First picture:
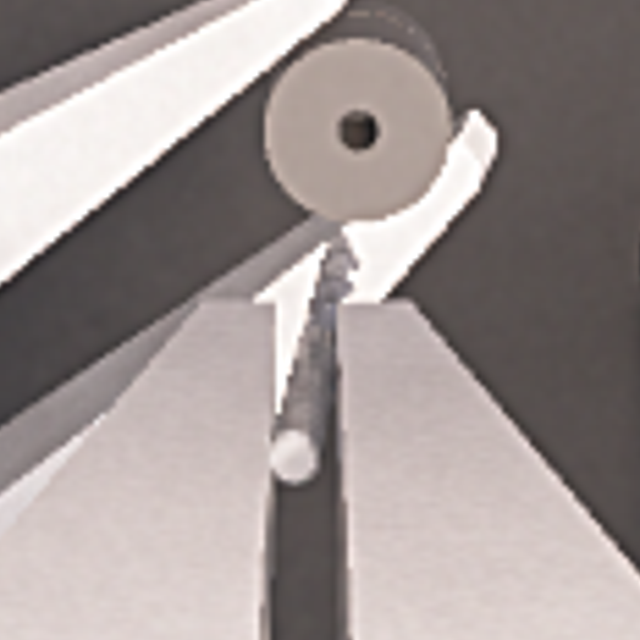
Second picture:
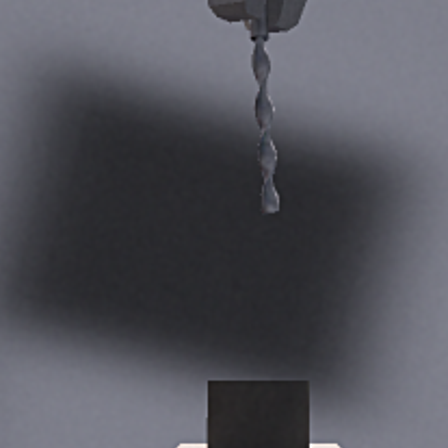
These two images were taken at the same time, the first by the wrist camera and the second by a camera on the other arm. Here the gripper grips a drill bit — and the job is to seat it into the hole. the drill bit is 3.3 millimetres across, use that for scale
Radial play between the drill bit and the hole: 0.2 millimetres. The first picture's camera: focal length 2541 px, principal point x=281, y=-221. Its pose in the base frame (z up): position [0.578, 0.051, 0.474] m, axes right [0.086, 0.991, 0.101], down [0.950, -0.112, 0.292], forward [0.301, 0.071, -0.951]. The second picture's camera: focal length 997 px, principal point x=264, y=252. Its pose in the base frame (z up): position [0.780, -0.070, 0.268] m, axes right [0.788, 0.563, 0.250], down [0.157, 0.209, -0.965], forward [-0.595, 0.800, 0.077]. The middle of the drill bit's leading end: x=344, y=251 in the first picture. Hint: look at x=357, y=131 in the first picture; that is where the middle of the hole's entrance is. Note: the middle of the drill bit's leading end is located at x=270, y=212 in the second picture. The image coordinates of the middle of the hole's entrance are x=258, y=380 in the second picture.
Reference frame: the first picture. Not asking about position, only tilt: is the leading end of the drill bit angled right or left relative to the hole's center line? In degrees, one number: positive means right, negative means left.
3

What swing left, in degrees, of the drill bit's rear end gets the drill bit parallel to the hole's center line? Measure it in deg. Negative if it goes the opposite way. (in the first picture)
-3

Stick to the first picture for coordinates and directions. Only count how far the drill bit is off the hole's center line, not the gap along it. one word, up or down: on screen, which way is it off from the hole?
down

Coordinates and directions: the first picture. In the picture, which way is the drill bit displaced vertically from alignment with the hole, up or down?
Down

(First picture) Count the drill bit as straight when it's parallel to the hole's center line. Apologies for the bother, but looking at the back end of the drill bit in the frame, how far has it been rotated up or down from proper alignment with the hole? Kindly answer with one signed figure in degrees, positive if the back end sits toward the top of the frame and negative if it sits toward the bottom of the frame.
+2°

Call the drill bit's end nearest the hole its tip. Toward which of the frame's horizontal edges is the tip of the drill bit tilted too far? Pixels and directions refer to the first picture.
Toward the bottom edge
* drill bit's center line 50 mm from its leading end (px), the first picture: x=298, y=434
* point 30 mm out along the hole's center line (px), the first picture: x=356, y=210
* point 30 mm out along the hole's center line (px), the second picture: x=257, y=206
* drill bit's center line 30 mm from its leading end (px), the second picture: x=260, y=42
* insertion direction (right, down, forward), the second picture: [0.00, 0.99, -0.12]
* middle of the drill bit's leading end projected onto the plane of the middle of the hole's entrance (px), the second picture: x=271, y=380
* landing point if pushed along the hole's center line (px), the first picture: x=346, y=172

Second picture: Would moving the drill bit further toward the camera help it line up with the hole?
No

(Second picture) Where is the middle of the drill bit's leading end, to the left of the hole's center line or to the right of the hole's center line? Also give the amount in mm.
right, 2.2 mm
